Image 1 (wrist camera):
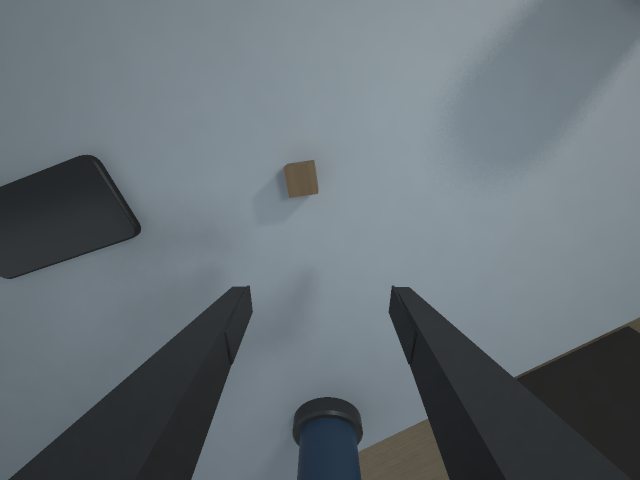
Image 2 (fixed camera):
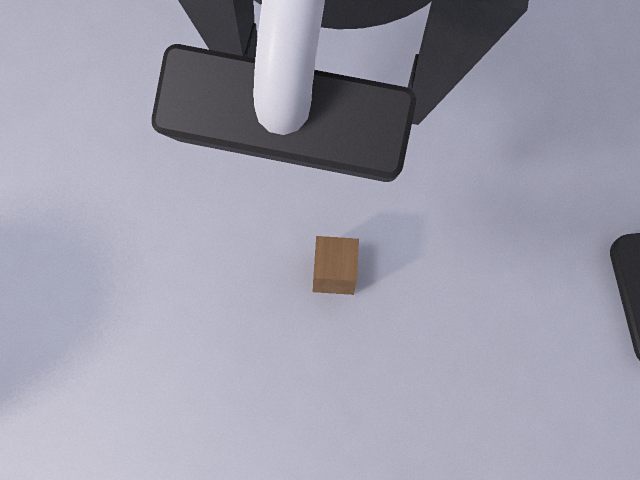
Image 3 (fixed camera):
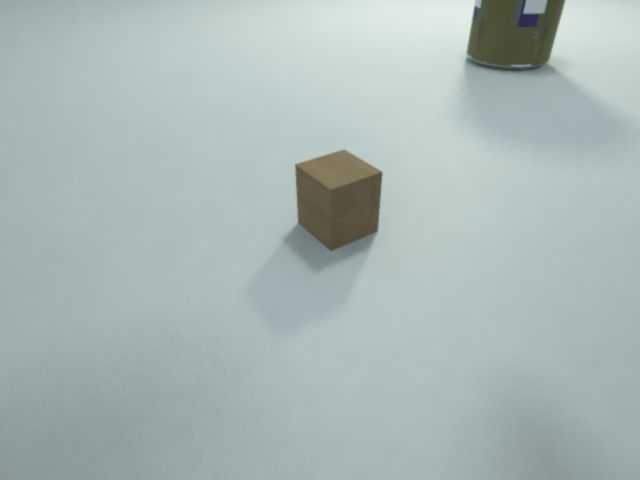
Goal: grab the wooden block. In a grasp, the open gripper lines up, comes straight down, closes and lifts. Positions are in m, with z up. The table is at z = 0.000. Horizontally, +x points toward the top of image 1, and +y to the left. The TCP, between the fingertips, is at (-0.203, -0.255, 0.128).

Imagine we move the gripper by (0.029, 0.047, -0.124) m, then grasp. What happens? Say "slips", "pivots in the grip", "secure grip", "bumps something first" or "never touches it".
bumps something first
